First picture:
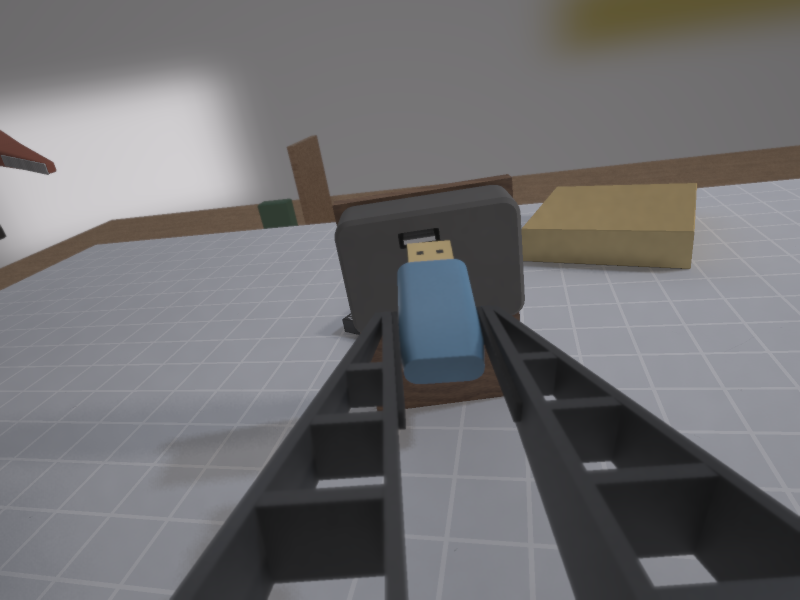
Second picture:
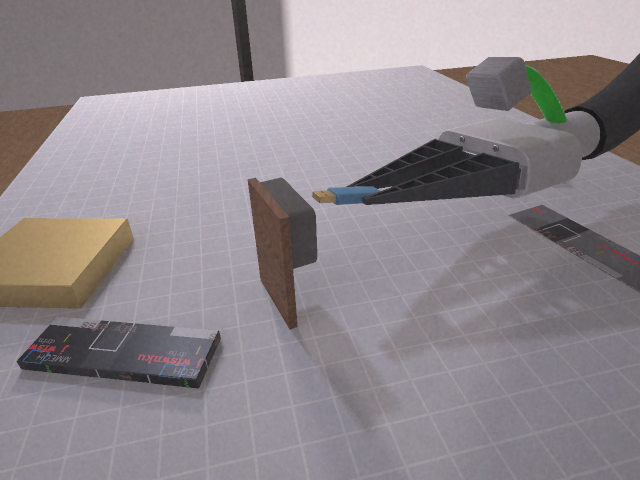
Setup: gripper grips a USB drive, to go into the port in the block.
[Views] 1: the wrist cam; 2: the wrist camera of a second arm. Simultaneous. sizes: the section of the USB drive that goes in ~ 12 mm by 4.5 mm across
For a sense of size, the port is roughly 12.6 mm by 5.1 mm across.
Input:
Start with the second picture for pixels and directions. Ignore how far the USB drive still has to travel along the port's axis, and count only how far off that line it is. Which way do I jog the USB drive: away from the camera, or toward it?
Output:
toward
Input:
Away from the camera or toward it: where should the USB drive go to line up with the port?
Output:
Toward it
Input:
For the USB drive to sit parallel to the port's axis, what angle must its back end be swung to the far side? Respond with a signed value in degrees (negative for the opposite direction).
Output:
-5
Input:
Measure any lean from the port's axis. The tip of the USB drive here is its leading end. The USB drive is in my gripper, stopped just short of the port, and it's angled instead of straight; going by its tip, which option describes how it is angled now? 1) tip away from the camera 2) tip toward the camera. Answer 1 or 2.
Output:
2
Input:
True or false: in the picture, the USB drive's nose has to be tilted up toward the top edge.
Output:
False
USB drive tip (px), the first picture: (428, 248)
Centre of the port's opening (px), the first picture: (419, 238)
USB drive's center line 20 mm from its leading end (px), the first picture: (434, 290)
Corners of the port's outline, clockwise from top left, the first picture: (397, 233), (438, 227), (440, 243), (400, 249)
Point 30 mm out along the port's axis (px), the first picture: (424, 277)
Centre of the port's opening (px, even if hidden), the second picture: (299, 204)
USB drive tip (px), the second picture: (316, 197)
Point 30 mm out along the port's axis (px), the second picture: (341, 193)
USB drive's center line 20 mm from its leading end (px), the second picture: (342, 195)
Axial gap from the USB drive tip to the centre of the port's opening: 12.6 mm
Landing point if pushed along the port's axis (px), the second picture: (298, 201)
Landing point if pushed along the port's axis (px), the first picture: (426, 234)
